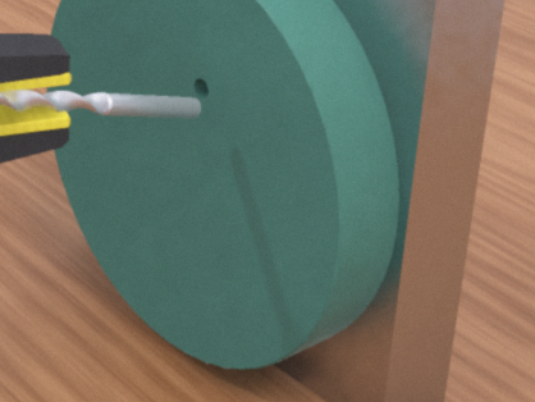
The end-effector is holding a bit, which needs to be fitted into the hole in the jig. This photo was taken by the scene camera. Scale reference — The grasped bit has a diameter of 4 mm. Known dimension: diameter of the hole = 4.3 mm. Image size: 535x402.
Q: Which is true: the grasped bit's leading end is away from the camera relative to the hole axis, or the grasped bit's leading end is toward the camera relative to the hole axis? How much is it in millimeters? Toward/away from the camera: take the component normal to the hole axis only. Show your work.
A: Leading end at (194, 108), hole at (201, 88)
Gap along the axis ≈ 7.8 mm
Pushed straight in, it lands at (224, 97)
Its miss has a component of 19.5 px toward the camera
Scale that way ≈ 3.15 px/mm
Offset = 19.5 / 3.15 = 6.2 mm
So: 6.2 mm toward
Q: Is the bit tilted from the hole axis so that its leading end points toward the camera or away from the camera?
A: away
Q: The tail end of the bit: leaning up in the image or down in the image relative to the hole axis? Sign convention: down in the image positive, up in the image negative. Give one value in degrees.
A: -13
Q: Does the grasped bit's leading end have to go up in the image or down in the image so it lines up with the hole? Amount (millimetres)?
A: 3.2 mm up
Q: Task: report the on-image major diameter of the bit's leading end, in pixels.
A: 21
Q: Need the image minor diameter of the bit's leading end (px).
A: 16
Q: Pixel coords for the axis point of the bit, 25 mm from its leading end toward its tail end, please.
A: (105, 104)
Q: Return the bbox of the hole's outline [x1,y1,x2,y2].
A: [194, 78, 208, 99]
